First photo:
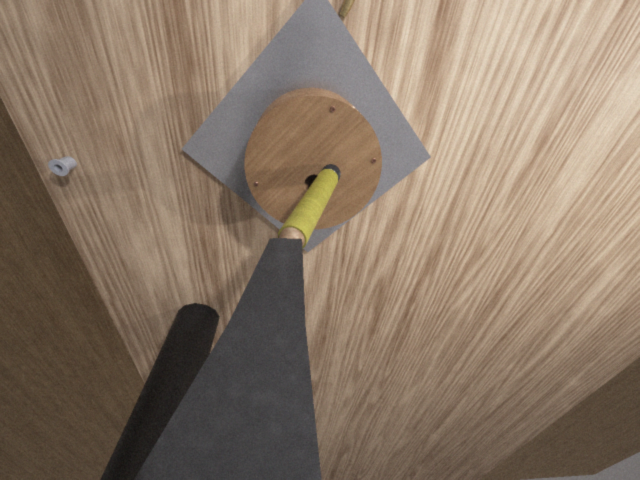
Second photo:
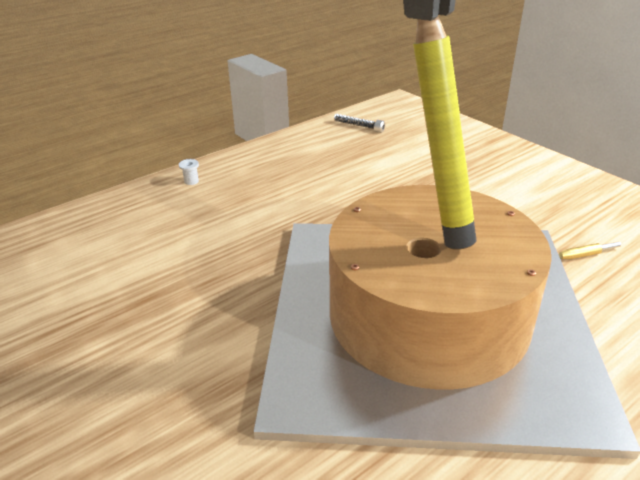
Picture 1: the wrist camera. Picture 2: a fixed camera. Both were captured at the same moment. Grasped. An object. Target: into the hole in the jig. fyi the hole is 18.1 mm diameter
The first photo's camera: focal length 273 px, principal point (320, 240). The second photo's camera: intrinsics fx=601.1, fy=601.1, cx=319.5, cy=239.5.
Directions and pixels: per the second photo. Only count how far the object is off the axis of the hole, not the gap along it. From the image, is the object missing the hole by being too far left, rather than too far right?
No
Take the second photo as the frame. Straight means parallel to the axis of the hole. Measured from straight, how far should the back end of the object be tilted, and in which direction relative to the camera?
11°, toward the camera
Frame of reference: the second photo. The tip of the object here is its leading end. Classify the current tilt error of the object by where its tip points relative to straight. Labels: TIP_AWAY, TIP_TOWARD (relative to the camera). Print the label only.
TIP_TOWARD
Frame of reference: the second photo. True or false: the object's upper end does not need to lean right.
false
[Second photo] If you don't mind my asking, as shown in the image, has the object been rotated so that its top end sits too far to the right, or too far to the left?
Its top end sits 15° too far to the left.
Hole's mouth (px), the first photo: (313, 184)
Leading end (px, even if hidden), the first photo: (331, 173)
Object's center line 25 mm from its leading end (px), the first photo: (325, 183)
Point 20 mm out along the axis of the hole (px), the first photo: (315, 193)
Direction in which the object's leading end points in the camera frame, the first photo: [0.24, -0.54, 0.81]
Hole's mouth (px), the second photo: (424, 247)
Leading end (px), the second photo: (460, 243)
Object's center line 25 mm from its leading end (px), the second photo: (454, 201)
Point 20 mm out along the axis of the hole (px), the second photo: (427, 218)
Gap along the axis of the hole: 4.7 mm
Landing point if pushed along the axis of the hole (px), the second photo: (459, 250)
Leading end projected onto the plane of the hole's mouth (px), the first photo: (330, 171)
